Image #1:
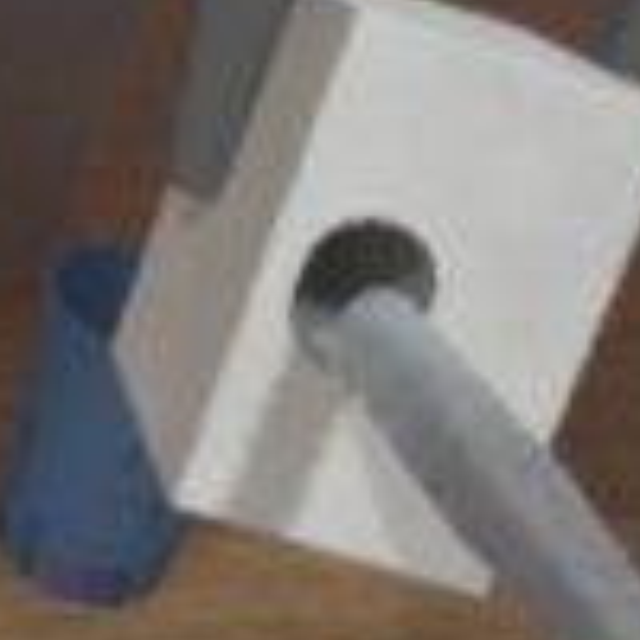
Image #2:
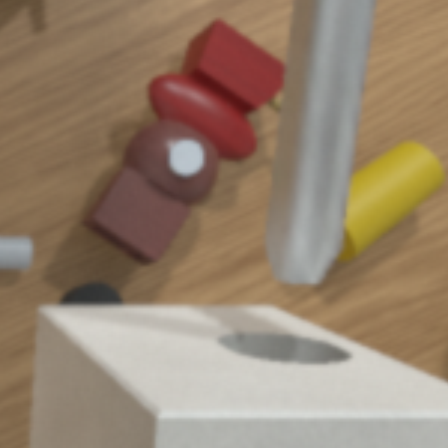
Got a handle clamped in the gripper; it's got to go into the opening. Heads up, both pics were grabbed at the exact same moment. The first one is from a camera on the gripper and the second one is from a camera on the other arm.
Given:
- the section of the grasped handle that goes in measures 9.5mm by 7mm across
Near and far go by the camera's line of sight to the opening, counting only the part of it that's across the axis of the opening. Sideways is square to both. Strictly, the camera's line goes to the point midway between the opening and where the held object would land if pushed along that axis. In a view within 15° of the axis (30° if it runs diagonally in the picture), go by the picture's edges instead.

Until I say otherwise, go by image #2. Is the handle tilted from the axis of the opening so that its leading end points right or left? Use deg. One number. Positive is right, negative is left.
0
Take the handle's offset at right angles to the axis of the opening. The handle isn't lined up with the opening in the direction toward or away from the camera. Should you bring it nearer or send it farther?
Nearer
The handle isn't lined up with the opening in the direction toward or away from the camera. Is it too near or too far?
Too far
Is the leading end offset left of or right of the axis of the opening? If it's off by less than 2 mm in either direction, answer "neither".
neither
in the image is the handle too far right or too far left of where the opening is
too far right
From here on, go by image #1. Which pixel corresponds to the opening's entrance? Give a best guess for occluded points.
[362, 297]
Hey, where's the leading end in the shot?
[364, 325]
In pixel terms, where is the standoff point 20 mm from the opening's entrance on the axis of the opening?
[413, 357]
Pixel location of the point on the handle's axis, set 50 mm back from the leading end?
[523, 519]
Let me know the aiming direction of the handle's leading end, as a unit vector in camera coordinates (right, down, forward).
[0.03, -0.27, 0.96]
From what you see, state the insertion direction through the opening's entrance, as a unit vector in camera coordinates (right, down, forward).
[0.03, -0.28, 0.96]
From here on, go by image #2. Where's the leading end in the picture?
[297, 280]
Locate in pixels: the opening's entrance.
[282, 347]
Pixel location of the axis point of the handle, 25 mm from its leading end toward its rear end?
[327, 53]
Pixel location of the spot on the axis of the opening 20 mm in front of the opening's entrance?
[304, 173]
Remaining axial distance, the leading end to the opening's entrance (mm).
7.8 mm
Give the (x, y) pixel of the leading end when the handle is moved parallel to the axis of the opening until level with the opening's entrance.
[288, 345]
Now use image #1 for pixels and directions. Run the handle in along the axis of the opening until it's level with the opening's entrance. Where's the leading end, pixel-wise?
[347, 303]
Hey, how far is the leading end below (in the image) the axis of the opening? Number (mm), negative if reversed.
0.6
